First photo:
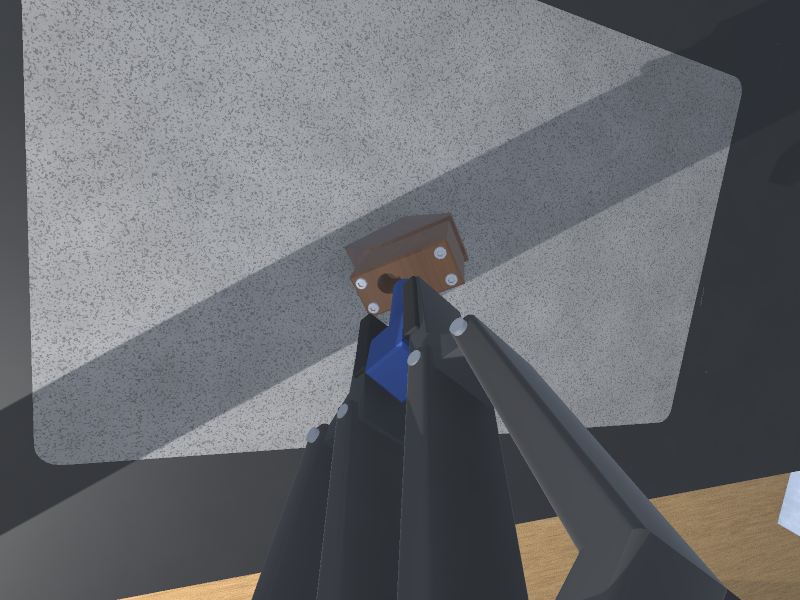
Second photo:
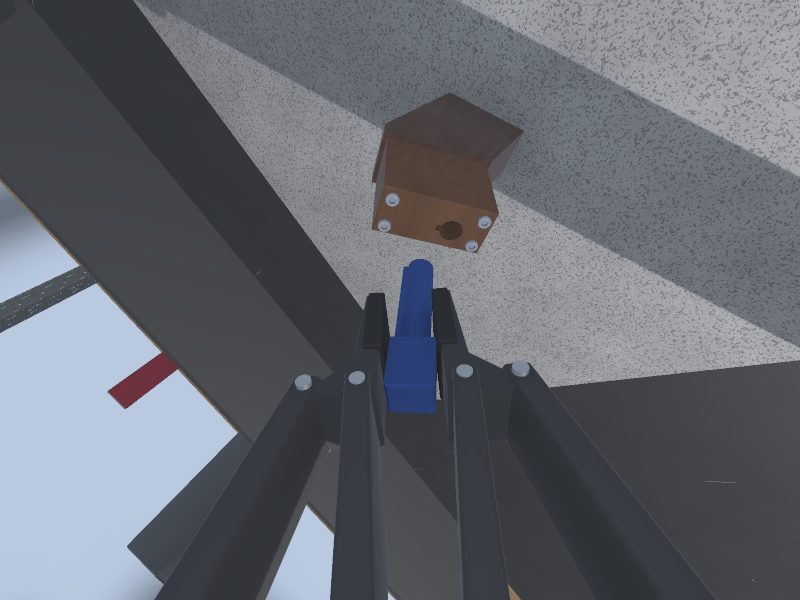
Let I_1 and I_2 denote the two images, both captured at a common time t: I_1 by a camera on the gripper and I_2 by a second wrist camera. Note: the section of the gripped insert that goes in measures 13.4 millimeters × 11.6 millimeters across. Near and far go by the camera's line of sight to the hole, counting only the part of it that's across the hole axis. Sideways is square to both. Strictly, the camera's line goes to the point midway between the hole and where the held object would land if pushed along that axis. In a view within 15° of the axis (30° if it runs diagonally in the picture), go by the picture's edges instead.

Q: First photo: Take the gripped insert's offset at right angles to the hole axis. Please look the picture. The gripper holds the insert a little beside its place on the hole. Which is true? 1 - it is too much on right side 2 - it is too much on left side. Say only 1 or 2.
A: 1

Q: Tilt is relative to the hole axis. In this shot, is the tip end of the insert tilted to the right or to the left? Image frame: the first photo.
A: It's tilted to the left.

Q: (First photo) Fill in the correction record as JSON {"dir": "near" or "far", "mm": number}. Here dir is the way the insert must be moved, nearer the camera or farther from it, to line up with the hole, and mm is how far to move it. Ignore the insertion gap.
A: {"dir": "far", "mm": 13.1}

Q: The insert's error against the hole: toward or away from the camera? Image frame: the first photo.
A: Toward

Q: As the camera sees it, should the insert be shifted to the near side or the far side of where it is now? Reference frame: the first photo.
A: the far side

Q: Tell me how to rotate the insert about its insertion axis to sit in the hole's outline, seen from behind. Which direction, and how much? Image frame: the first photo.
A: Clockwise, 20 degrees

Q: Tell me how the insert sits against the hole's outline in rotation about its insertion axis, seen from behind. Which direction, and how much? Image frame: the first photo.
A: Counterclockwise, 20 degrees

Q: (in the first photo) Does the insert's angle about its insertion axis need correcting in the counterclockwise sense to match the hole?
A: No.
